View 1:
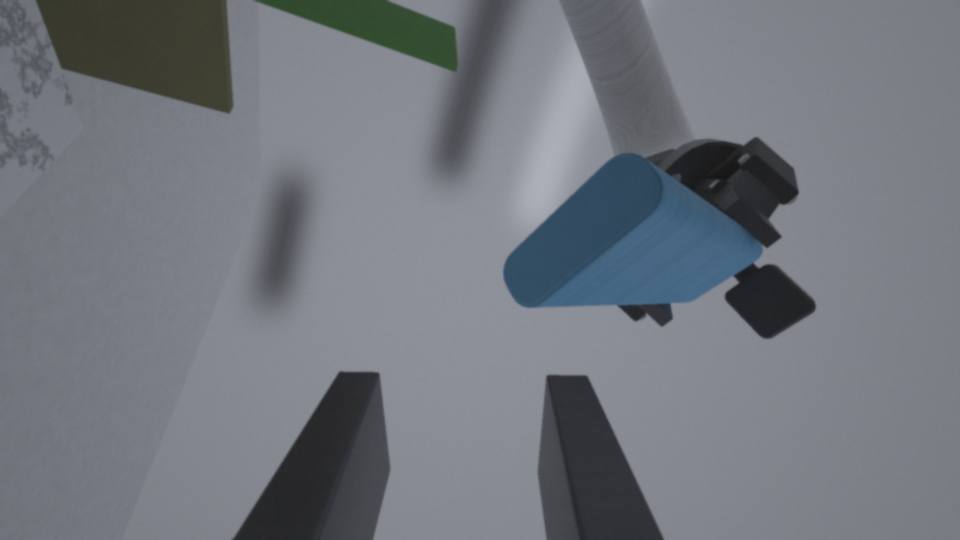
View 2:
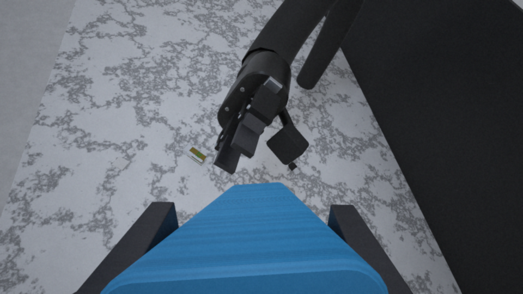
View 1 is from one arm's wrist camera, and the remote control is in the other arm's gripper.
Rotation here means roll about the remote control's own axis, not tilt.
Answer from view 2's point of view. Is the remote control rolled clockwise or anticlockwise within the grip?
anticlockwise
